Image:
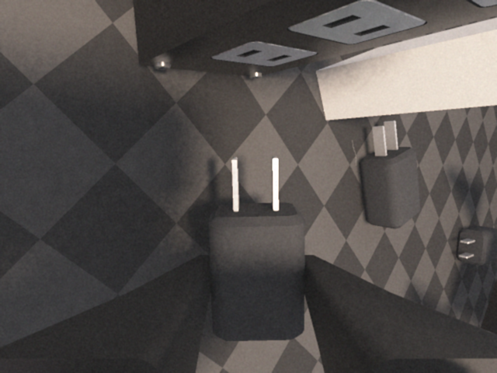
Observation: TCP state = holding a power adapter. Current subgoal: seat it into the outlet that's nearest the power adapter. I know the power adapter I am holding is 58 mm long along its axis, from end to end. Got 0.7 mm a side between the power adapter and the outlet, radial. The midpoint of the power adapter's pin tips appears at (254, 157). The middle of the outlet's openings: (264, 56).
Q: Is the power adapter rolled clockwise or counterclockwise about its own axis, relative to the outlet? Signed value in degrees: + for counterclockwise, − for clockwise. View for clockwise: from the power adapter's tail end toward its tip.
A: 40

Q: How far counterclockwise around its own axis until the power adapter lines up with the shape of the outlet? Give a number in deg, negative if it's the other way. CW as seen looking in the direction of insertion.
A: -40

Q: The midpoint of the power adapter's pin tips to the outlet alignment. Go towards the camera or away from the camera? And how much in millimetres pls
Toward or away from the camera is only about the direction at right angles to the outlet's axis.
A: Away, 4.3 mm

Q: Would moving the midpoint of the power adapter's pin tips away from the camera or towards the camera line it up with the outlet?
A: Away

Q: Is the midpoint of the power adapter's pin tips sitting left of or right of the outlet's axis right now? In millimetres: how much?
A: Left, 4.4 mm

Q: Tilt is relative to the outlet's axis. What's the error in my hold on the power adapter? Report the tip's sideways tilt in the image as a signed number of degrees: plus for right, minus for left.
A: 2°

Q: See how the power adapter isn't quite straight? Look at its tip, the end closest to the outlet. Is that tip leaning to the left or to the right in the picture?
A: Right

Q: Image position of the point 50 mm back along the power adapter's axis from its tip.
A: (257, 302)

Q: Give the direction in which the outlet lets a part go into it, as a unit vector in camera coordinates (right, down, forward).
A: [-0.05, -0.99, -0.16]

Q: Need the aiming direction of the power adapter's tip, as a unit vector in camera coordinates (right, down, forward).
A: [-0.02, -0.98, -0.19]

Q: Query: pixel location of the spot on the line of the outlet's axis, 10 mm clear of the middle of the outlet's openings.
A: (265, 88)

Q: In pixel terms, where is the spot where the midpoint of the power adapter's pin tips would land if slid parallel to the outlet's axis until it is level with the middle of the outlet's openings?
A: (249, 53)

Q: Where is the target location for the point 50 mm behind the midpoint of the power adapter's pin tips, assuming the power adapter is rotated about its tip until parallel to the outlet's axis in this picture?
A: (261, 304)
